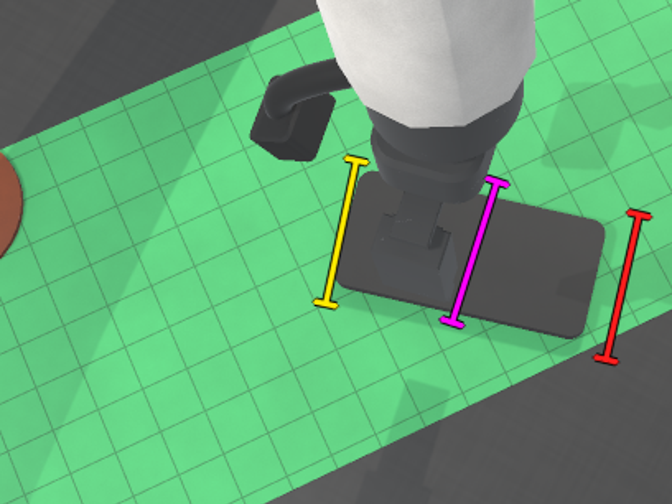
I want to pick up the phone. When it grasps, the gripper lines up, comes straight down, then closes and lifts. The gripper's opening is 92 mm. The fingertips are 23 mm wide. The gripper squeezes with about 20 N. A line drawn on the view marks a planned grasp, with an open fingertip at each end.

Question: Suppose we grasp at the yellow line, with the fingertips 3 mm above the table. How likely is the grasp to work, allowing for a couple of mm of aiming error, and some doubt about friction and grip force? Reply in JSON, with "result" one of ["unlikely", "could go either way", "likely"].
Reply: {"result": "likely"}
